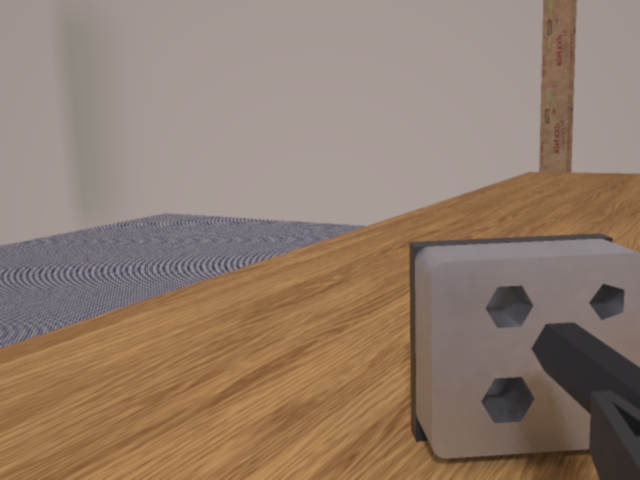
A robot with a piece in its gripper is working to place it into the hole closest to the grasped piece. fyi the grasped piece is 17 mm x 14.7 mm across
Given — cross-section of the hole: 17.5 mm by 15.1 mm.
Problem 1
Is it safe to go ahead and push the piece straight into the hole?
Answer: Yes. It's lined up and straight, so guide it straight in.
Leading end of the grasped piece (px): [559, 347]
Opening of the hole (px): [509, 306]
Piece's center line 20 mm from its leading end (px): [589, 371]
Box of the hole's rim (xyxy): [486, 285, 532, 327]
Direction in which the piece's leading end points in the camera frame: [-0.07, -0.18, 0.98]
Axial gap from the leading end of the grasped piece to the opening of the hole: 43.4 mm
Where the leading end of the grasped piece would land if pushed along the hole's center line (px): [509, 307]
